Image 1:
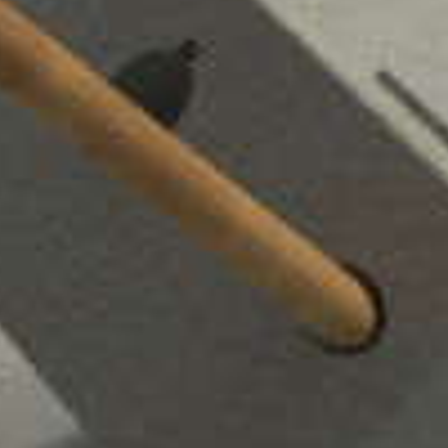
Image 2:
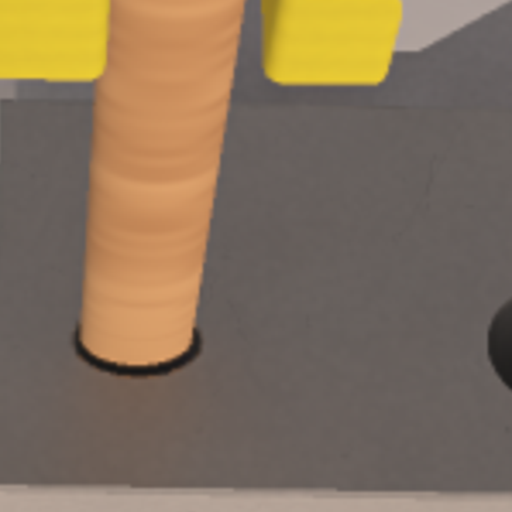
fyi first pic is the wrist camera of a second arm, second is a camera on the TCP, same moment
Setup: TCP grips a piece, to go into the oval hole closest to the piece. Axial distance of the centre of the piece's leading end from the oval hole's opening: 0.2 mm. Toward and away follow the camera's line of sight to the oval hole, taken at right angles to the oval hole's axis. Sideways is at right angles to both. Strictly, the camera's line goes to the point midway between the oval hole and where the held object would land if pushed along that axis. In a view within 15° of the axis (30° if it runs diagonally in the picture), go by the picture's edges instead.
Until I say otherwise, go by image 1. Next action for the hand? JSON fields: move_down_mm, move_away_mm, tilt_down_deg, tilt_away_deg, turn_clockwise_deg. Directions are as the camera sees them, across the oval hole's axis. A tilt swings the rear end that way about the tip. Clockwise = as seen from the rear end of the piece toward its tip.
{"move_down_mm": -0.2, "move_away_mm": 0.1, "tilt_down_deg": 0, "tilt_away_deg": 0, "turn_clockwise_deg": 0}
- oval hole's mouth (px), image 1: (340, 307)
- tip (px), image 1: (337, 308)
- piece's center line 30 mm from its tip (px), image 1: (47, 81)
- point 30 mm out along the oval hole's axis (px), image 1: (49, 79)
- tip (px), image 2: (135, 336)
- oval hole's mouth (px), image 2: (137, 339)
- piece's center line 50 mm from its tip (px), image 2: (169, 25)
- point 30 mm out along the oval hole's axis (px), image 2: (157, 172)
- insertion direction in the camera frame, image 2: [-0.01, 0.45, 0.89]
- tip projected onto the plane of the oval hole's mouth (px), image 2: (135, 336)
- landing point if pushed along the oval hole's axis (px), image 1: (339, 310)
